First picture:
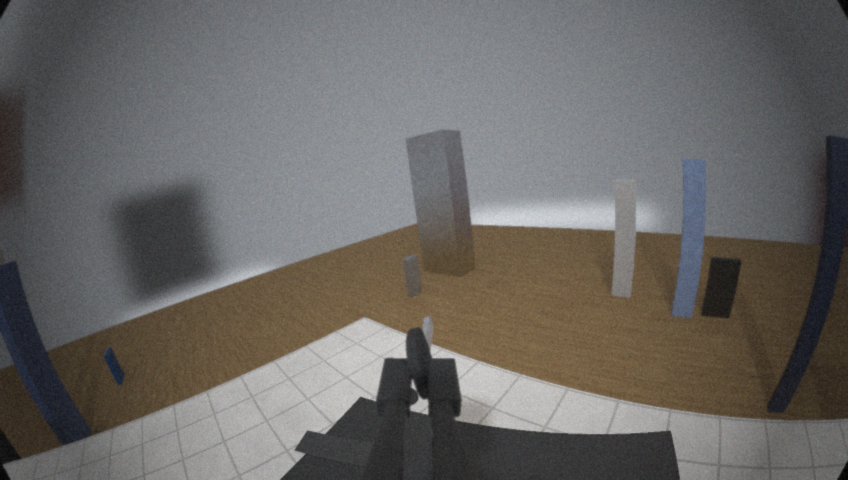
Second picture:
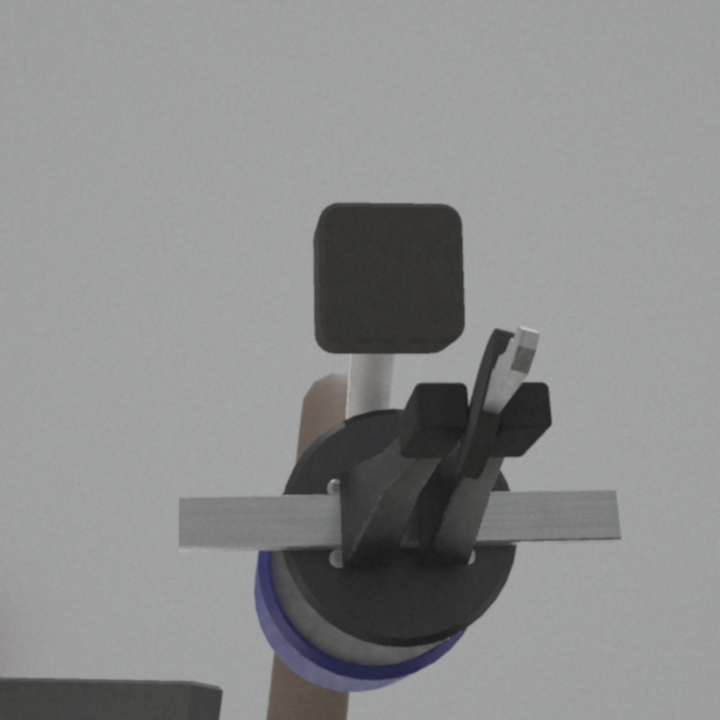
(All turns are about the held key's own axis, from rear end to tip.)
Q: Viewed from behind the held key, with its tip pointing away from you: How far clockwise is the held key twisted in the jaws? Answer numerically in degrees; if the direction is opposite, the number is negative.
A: -16.2

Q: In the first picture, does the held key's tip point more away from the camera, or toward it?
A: away

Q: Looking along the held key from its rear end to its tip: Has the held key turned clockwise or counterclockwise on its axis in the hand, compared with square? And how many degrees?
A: counterclockwise, 16.2°
